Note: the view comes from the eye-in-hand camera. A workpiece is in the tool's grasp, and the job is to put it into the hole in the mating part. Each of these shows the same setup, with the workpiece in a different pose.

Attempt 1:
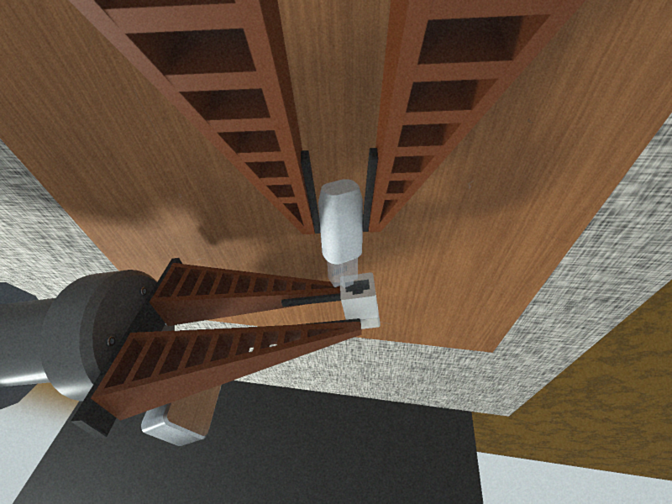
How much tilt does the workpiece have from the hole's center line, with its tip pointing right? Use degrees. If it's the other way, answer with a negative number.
-8
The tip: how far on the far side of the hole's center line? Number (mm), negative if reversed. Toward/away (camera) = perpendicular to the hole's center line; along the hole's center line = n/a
-6.7

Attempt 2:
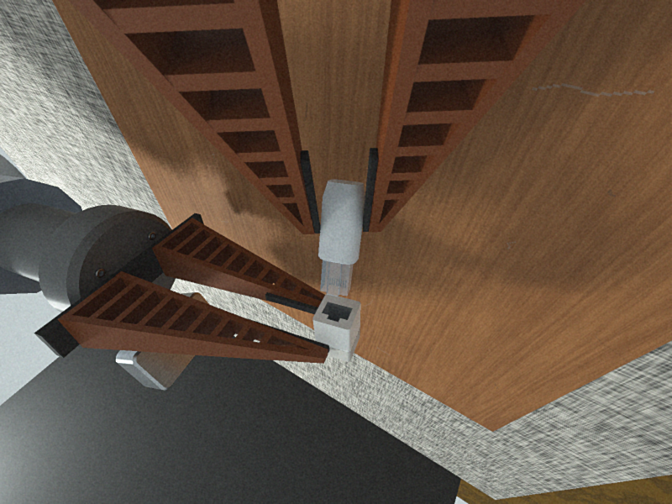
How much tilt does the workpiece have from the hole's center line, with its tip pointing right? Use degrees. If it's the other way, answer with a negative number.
-8
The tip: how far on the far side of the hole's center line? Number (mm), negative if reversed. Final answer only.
3.5
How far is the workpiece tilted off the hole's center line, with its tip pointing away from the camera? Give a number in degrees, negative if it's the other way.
-19

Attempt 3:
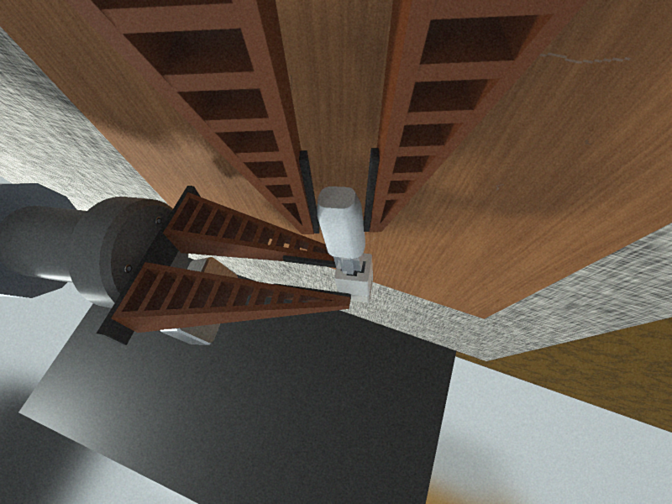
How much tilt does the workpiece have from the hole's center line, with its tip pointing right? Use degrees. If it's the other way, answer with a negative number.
1
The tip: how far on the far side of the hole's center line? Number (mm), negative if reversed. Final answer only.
-4.3
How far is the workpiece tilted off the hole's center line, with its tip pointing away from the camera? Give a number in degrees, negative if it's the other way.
1

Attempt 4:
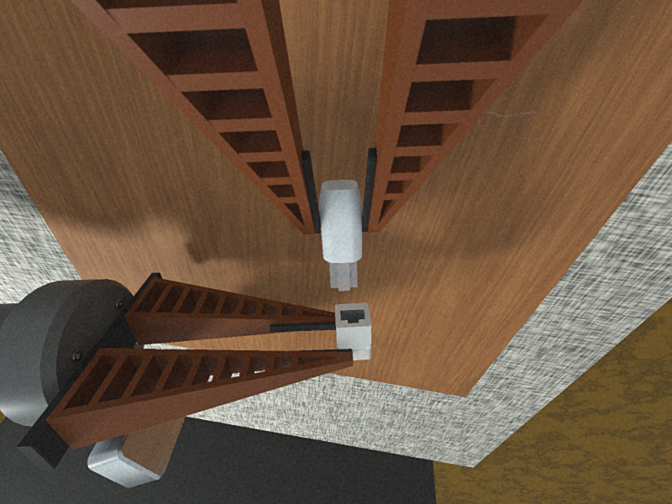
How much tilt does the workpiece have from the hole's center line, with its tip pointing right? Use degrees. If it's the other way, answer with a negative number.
0
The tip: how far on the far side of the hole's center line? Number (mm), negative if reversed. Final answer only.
-3.6
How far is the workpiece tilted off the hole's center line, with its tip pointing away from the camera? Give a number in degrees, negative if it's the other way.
0

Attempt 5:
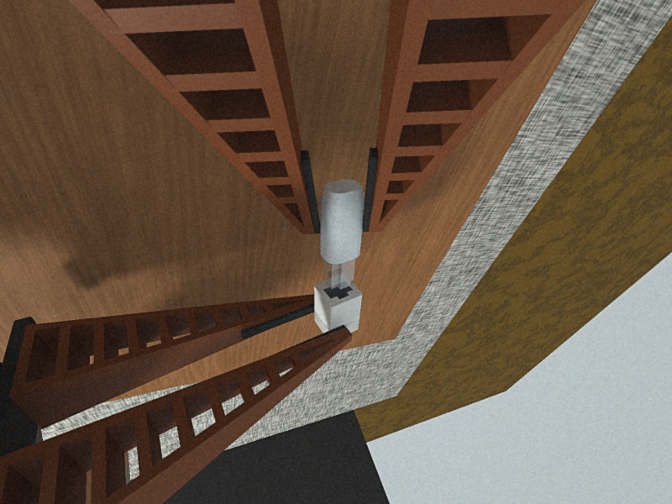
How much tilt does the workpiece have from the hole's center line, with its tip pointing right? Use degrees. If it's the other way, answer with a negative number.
0
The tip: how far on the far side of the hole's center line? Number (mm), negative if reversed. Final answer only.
0.0
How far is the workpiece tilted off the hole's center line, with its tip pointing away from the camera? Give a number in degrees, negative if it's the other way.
0

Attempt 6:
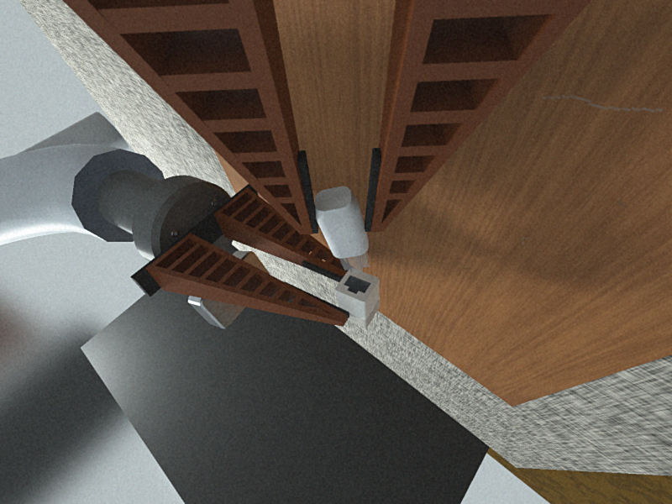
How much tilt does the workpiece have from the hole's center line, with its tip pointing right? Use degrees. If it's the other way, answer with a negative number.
8
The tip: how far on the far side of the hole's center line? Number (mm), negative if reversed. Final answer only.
1.3
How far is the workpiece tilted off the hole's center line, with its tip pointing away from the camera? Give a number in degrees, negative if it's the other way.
12

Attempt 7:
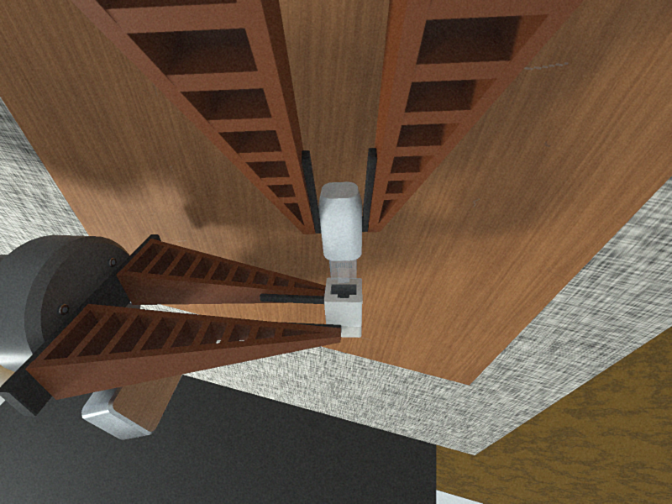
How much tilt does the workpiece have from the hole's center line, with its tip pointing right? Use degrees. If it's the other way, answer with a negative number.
1
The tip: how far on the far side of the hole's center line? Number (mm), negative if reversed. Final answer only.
3.7
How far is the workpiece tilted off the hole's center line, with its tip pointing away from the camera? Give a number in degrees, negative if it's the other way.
9

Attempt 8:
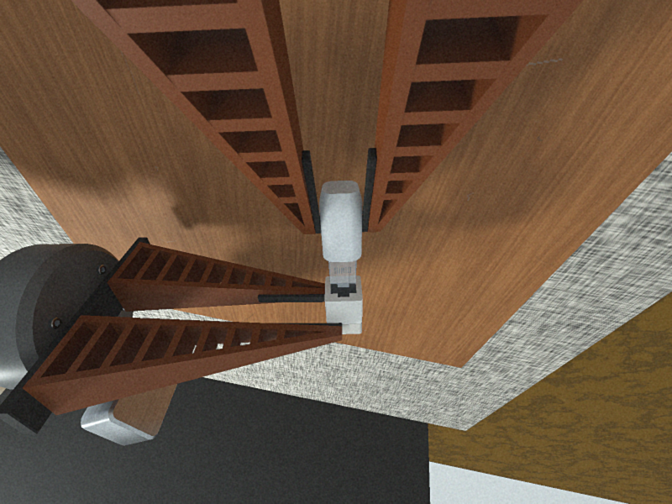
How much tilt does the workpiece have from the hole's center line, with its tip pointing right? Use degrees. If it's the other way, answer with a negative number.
0
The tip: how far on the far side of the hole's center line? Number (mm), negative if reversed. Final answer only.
0.0
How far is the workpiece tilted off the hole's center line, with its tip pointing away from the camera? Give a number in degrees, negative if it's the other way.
0
